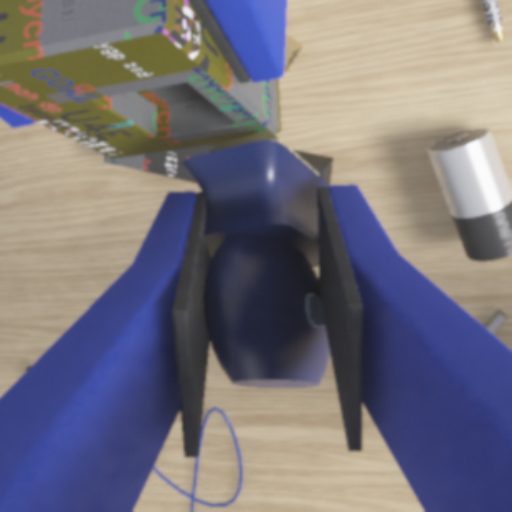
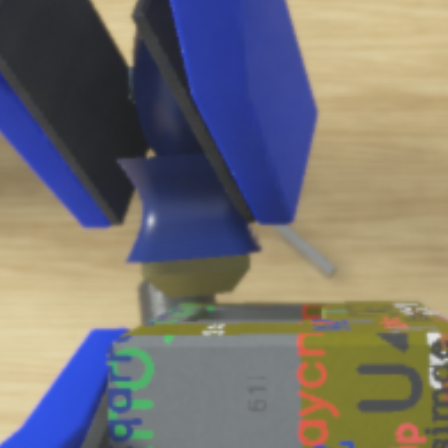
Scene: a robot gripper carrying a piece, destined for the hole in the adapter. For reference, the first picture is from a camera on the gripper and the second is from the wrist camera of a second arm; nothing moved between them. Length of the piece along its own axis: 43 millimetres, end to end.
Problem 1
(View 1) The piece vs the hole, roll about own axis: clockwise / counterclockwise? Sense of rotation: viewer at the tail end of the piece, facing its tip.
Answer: Counterclockwise
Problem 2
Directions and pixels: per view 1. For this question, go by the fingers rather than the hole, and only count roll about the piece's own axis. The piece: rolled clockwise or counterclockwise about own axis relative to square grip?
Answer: Counterclockwise
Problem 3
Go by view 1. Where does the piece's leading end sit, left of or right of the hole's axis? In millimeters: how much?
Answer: Right, 17 mm
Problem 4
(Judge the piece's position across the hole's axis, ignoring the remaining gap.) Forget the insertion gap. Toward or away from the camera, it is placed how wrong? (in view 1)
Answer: Too far away from the camera
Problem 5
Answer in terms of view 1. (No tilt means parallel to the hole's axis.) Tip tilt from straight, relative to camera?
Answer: 6° away from the camera.
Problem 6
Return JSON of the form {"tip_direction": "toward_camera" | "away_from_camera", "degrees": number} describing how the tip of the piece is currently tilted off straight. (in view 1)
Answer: {"tip_direction": "away_from_camera", "degrees": 6}
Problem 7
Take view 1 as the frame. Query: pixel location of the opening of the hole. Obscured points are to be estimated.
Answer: (169, 113)
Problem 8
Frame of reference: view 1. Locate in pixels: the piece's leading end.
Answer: (261, 147)
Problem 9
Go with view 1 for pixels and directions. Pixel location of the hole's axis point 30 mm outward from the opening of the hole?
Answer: (168, 288)
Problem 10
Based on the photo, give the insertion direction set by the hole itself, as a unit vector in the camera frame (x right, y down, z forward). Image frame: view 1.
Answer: [-0.04, -0.94, 0.34]
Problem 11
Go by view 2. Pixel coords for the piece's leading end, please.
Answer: (201, 289)
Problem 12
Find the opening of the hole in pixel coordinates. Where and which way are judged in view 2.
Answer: (259, 312)
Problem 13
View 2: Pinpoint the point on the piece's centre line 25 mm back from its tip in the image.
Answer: (188, 129)
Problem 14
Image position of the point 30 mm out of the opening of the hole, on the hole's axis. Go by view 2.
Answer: (256, 90)
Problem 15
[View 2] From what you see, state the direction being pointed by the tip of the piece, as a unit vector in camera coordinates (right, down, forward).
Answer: [0.08, 1.00, 0.06]
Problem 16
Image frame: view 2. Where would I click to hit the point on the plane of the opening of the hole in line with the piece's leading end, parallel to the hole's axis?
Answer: (201, 303)
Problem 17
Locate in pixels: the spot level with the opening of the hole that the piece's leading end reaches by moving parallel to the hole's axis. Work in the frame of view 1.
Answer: (260, 137)
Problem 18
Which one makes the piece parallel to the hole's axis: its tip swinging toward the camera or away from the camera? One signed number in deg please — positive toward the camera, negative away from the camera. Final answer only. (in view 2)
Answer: 4
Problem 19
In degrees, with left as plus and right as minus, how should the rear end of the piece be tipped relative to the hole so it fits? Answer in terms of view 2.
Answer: -4°
